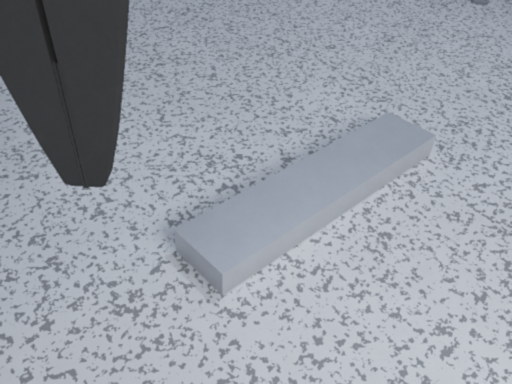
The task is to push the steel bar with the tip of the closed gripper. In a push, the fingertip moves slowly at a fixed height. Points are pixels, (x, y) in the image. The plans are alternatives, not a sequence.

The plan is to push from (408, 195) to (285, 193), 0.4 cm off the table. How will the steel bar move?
It slides along with almost no turn.

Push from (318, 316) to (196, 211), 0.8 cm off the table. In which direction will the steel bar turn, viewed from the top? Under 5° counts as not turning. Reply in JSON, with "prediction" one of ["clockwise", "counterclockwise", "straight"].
{"prediction": "clockwise"}

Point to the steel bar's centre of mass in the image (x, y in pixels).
(321, 186)

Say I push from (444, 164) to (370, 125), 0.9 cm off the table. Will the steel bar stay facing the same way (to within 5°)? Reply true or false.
false

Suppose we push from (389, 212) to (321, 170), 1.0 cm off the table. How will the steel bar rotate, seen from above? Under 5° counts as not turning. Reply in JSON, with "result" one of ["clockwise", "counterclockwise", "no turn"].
{"result": "counterclockwise"}

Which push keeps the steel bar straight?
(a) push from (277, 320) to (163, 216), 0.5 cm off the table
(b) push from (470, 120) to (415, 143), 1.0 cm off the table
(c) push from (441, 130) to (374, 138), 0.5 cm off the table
(b)

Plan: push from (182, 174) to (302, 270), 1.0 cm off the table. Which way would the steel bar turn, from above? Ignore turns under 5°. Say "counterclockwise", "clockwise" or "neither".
counterclockwise

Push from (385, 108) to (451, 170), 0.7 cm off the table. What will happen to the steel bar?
It slides, and turns clockwise by about 20° (seen from above).

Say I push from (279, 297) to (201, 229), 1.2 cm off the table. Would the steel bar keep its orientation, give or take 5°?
No

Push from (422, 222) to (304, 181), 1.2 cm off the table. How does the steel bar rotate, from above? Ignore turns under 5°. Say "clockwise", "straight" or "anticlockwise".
clockwise

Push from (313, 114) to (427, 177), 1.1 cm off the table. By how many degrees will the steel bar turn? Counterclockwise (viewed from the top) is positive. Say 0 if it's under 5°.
-33
